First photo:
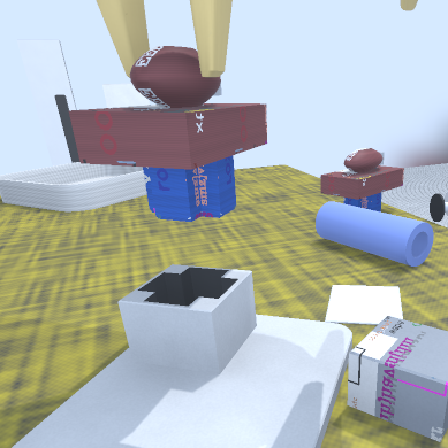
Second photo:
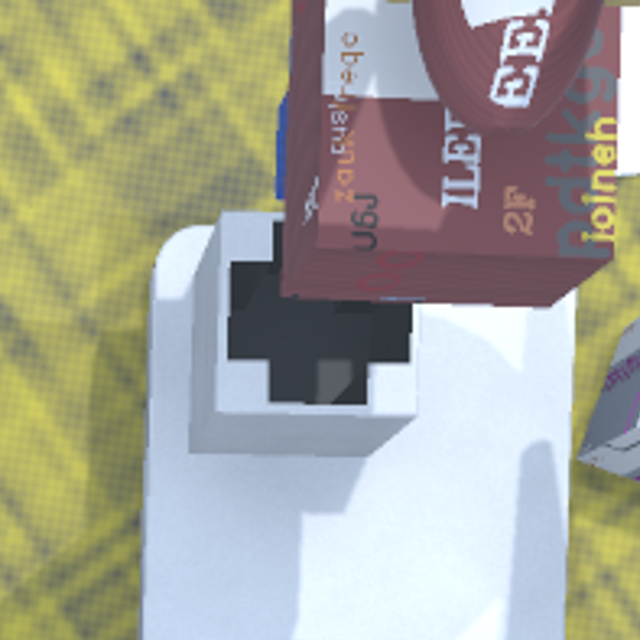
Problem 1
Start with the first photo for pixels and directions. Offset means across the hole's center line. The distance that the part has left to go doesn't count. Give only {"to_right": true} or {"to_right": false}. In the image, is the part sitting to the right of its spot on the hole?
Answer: {"to_right": true}

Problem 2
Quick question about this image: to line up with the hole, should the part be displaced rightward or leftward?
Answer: It should be displaced leftward.

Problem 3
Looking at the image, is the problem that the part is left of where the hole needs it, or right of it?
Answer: It's right of it.

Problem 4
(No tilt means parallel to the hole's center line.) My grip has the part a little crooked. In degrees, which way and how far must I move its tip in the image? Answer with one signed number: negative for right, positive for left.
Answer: -2°

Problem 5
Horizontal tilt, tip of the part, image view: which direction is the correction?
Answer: Right

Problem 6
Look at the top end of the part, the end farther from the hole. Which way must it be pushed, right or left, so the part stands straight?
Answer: Left

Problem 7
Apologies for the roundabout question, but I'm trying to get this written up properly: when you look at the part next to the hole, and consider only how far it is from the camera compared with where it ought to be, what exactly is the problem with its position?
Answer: It's too far from the camera

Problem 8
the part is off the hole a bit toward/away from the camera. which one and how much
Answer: away, 11.2 mm
